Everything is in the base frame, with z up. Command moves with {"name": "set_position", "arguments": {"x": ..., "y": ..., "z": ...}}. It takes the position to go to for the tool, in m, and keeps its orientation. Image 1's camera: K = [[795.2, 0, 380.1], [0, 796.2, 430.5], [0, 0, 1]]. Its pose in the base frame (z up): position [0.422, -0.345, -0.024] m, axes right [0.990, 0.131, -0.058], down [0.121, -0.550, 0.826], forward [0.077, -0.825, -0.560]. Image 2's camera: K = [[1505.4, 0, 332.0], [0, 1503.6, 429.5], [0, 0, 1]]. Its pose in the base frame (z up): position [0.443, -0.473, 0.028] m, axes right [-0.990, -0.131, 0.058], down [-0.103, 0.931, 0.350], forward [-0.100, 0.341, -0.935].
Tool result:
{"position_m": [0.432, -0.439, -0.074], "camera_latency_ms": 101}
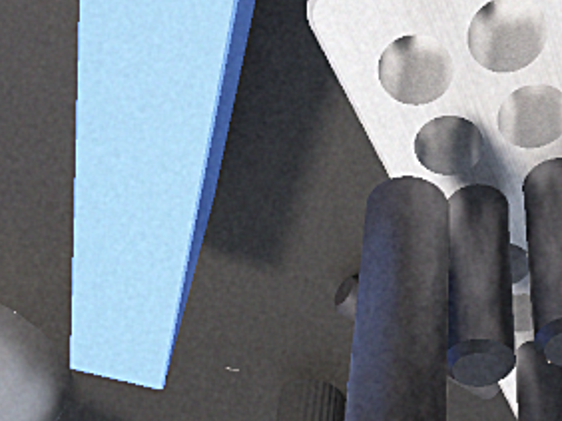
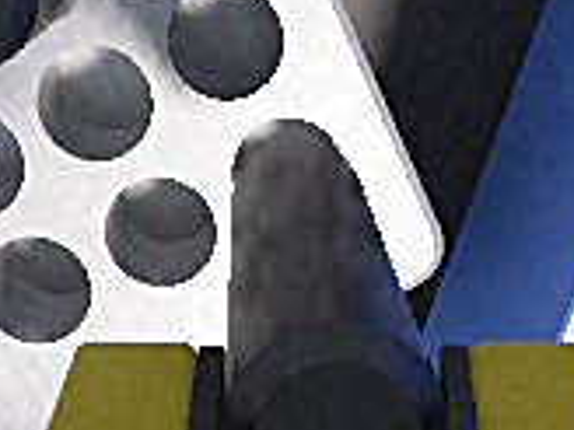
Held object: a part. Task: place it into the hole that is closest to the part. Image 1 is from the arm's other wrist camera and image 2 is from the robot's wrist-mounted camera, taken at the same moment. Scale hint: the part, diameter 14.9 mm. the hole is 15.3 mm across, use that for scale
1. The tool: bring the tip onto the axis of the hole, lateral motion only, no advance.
{"name": "set_position", "arguments": {"x": 0.432, "y": -0.435, "z": -0.074}}
